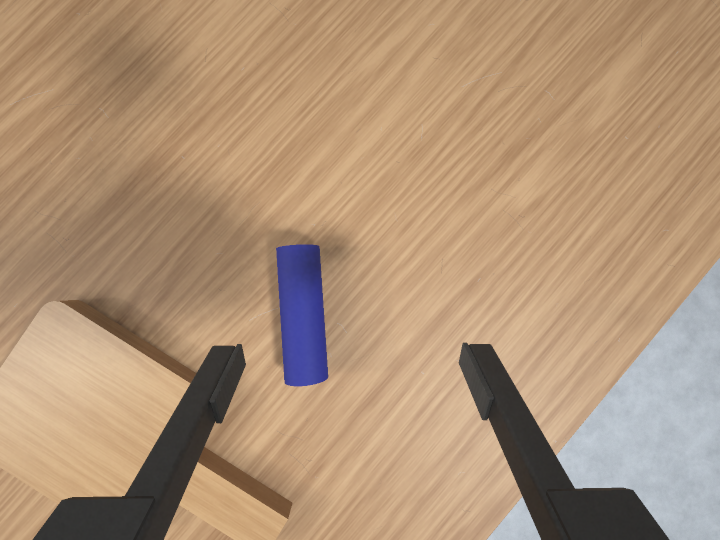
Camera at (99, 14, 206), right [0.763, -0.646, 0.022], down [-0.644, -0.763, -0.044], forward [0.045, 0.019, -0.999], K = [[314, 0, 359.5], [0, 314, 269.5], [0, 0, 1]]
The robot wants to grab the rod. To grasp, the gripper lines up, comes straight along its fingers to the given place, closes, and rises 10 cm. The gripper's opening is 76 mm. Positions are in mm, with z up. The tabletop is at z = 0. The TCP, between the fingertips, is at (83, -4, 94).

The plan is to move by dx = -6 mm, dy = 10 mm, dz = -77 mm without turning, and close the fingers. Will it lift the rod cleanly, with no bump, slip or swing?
Yes.

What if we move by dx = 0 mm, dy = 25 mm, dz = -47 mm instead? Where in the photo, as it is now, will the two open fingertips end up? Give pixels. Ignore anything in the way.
(244, 294) and (396, 294)

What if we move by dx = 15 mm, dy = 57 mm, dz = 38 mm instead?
(81, 159) and (405, 161)

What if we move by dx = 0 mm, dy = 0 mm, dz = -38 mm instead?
(272, 336) and (432, 335)

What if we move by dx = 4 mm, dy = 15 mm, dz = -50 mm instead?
(266, 304) and (414, 303)
